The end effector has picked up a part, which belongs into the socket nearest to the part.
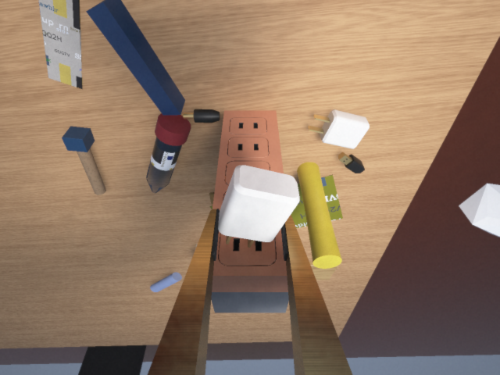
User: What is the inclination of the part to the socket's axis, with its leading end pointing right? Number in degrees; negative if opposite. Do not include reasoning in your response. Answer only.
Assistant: -17
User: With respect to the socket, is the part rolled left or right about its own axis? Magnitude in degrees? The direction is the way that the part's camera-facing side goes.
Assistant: 0°
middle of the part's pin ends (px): (238, 241)
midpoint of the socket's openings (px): (247, 244)
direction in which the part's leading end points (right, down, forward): [-0.29, 0.65, 0.70]
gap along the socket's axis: 3 mm
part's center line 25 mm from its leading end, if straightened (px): (236, 214)
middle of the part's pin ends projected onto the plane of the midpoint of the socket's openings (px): (238, 244)
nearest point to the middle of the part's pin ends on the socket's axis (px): (247, 241)
